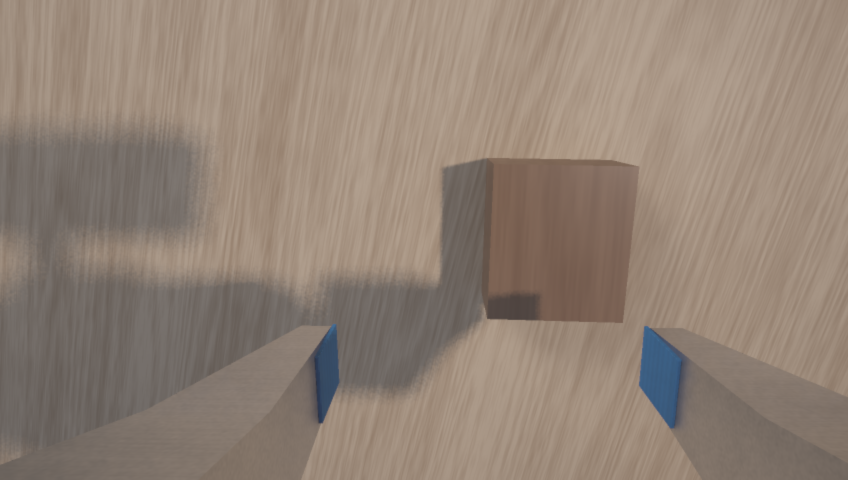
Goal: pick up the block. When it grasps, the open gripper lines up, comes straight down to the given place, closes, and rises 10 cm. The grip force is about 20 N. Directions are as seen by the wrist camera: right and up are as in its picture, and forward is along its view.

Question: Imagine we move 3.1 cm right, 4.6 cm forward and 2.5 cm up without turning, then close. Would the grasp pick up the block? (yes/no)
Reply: yes

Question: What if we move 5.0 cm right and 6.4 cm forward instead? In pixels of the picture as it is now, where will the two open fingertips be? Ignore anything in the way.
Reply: (503, 314) and (703, 315)

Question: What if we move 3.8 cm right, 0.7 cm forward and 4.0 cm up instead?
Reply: (490, 189) and (781, 188)

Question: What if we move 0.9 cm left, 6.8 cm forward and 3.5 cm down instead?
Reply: (343, 406) and (538, 409)
